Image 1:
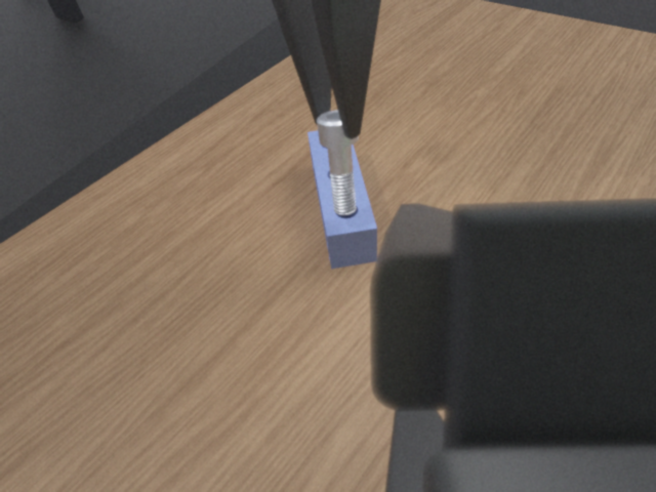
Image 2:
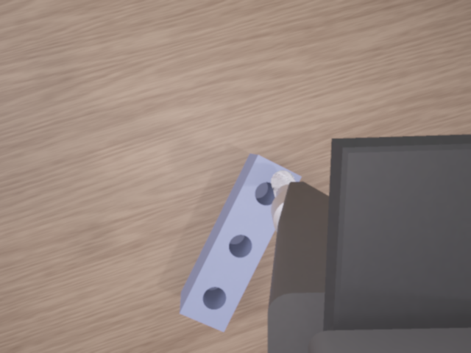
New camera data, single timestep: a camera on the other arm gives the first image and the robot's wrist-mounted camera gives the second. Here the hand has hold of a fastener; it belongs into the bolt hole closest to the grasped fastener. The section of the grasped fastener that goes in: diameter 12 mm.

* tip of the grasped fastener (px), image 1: (345, 209)
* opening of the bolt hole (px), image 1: (346, 210)
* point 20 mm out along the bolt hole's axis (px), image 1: (344, 182)
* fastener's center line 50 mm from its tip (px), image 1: (336, 116)
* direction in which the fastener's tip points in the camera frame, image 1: [0.10, 0.82, 0.56]
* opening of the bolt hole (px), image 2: (266, 193)
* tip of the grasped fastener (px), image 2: (282, 180)
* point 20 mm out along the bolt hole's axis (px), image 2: (274, 199)
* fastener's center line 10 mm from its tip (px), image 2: (284, 187)
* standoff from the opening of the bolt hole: 10.5 mm
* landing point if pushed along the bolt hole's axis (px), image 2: (277, 178)
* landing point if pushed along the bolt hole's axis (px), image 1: (346, 223)

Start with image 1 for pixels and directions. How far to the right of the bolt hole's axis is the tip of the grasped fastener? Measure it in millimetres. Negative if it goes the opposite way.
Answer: -0.7

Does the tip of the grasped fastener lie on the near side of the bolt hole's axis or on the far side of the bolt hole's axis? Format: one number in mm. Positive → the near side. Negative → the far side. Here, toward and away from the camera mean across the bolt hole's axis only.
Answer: 10.2

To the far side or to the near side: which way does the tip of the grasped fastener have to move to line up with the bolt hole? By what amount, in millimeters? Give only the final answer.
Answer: far side, 10.2 mm

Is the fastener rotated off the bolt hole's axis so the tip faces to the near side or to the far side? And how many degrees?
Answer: near side, 14 degrees

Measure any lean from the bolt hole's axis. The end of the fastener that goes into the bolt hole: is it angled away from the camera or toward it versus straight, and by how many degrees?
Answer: Toward the camera, 14°

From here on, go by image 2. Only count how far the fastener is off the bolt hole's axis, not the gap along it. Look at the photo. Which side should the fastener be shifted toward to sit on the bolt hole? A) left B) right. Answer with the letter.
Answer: A

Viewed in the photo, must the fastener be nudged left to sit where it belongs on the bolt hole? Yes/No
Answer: Yes
